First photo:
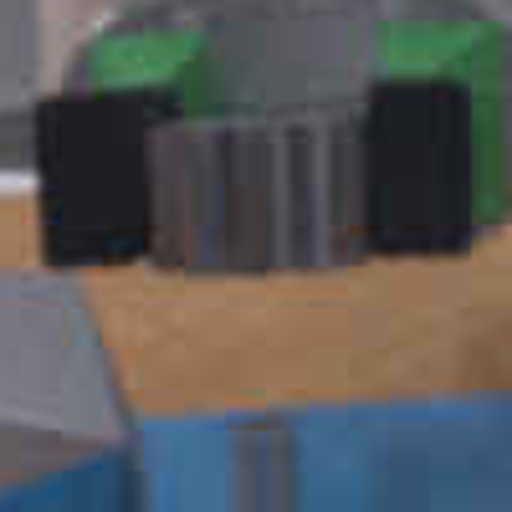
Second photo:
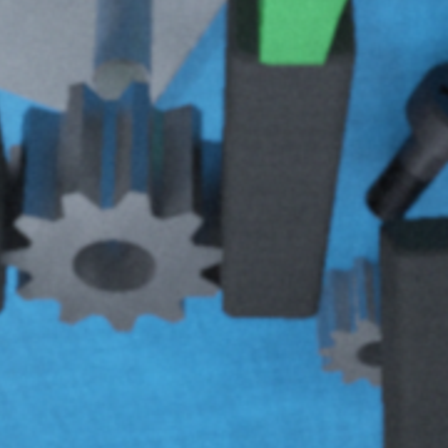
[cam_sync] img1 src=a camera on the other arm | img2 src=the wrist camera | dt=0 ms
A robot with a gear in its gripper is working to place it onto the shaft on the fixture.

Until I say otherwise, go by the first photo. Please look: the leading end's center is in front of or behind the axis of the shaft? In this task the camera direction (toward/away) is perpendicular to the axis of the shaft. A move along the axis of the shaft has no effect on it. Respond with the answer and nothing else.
behind
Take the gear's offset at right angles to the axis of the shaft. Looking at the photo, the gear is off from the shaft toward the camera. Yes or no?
No
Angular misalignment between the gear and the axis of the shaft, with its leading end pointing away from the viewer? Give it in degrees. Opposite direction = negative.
0
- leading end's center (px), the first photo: [260, 263]
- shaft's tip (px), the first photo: [262, 422]
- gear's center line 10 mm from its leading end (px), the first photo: [257, 165]
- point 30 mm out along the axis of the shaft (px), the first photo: [250, 123]
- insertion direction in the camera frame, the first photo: [0.03, 0.97, 0.24]
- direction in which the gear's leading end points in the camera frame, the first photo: [0.03, 0.97, 0.23]
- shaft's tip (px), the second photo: [122, 83]
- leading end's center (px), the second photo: [118, 159]
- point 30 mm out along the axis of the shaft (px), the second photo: [115, 294]
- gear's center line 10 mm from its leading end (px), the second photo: [115, 232]
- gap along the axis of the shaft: 15.6 mm
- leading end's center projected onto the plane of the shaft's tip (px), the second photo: [121, 53]
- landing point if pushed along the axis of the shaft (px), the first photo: [266, 411]
